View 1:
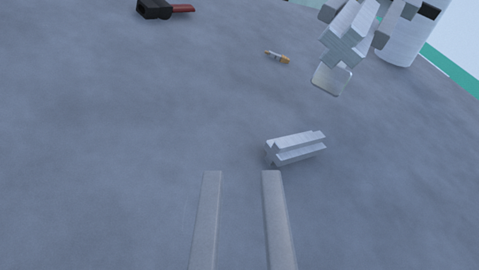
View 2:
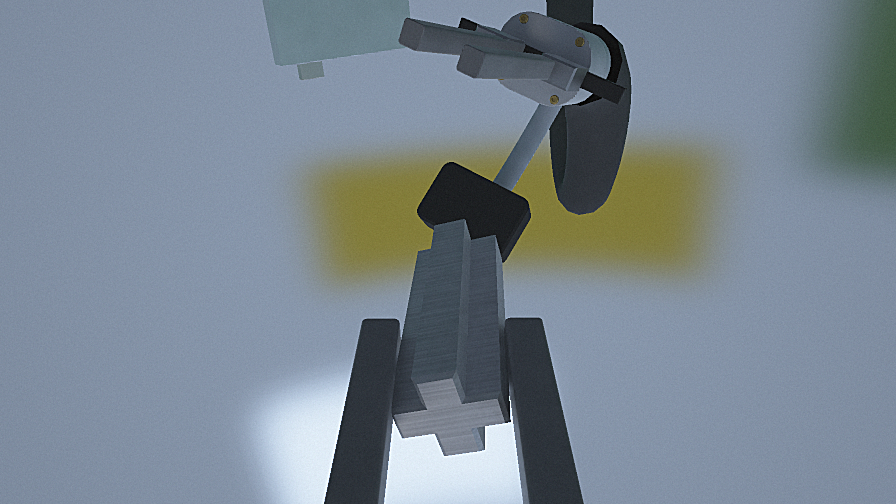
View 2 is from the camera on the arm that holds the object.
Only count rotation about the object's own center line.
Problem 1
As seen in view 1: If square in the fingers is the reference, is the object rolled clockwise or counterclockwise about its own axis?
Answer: Clockwise
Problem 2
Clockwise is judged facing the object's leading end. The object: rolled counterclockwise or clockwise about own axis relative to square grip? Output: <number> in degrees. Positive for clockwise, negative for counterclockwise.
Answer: 15.0
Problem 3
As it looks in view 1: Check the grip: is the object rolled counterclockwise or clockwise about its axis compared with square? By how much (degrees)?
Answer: Clockwise, 15.0 deg
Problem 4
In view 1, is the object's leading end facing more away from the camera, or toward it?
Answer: Toward
